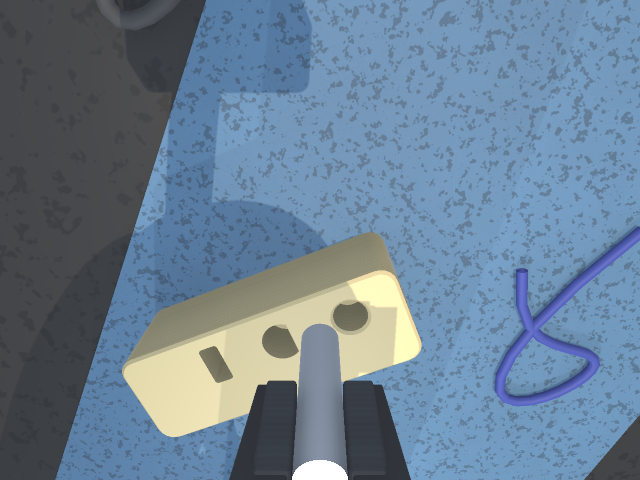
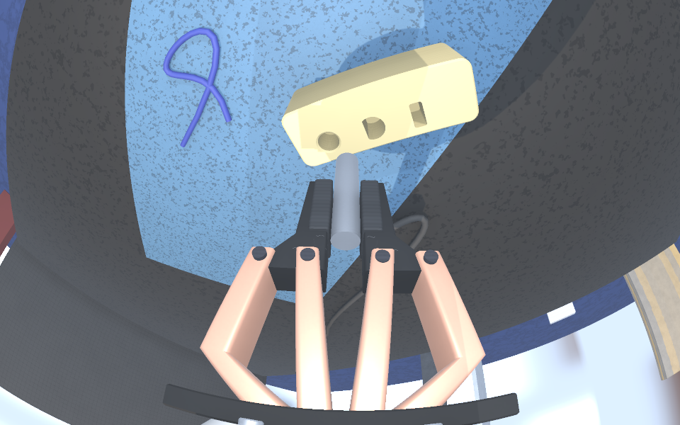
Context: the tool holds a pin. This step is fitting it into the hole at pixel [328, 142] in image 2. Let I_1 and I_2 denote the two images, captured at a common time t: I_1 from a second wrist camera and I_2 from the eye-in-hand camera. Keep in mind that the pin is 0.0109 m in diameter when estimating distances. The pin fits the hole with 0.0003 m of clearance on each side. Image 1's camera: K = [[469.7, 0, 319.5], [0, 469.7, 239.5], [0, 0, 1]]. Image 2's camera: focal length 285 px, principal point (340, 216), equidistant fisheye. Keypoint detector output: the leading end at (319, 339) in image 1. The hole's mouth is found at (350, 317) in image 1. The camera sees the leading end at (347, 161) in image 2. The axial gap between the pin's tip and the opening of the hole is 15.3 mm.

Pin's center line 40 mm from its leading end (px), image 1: (319, 445)
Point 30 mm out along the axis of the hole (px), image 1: (357, 375)
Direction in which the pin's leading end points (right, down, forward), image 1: [0.00, -0.36, 0.93]
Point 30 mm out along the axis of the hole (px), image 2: (324, 177)
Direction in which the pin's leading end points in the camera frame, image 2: [0.03, -0.72, 0.69]
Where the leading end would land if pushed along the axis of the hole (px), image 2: (347, 145)
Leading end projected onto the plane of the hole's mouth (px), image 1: (319, 313)
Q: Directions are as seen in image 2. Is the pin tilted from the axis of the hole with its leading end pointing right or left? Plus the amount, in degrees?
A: 0 deg
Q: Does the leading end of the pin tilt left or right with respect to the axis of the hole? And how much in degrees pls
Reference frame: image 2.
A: 0 deg
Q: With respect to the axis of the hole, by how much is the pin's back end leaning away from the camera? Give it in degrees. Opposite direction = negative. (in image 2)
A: 0
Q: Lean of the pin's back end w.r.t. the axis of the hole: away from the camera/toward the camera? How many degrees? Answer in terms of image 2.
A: 0 deg
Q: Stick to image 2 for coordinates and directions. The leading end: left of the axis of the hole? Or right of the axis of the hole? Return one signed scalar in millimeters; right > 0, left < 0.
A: 10
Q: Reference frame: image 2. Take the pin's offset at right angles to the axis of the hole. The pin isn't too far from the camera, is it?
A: Yes, it is.
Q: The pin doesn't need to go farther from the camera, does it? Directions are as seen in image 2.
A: No, it doesn't.
